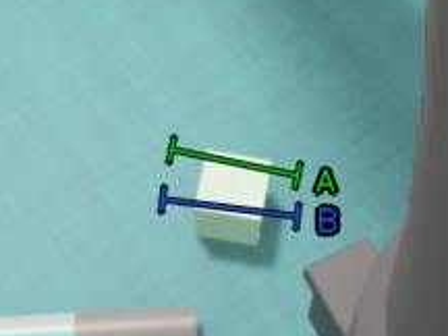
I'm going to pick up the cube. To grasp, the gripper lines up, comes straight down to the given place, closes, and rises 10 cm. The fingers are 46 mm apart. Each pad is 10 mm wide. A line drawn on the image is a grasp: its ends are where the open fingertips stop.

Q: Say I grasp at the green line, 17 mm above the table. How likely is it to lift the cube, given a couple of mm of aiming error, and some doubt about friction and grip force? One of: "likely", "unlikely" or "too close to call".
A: likely
